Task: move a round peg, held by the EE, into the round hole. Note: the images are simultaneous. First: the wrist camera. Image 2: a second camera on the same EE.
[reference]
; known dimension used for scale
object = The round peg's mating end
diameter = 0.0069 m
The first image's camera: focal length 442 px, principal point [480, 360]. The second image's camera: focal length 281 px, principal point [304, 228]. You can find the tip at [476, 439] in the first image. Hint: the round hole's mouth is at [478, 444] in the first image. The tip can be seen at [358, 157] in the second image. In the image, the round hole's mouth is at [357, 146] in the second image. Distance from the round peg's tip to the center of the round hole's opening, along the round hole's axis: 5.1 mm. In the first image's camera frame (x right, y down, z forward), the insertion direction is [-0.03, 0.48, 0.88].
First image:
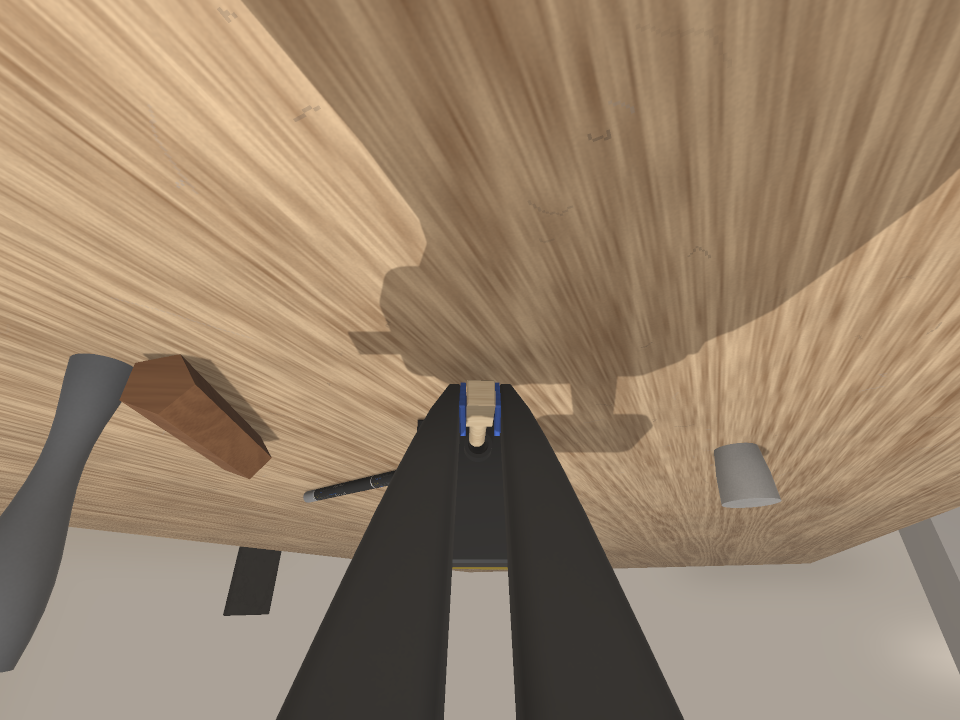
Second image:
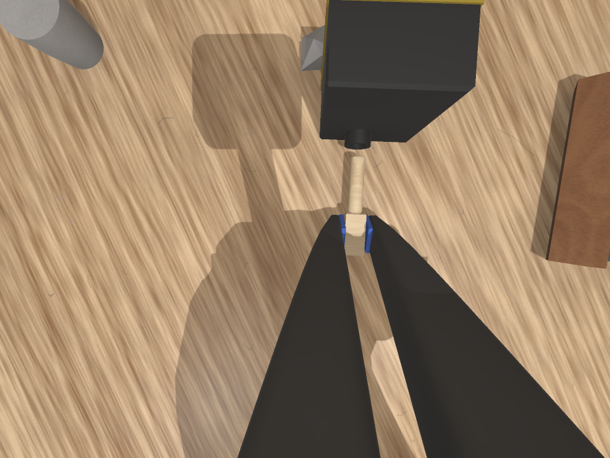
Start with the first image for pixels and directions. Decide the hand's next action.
Move the round peg 1 mm to the right. Then push it straight in.
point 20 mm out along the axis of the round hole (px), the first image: [479, 429]
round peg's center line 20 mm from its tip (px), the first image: [478, 422]
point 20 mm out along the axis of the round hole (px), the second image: [355, 187]
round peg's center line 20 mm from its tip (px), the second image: [355, 197]
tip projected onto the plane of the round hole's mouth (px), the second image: [358, 146]
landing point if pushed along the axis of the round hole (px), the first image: [476, 442]
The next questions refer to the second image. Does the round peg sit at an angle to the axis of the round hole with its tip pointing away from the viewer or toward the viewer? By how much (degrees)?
1.1° toward
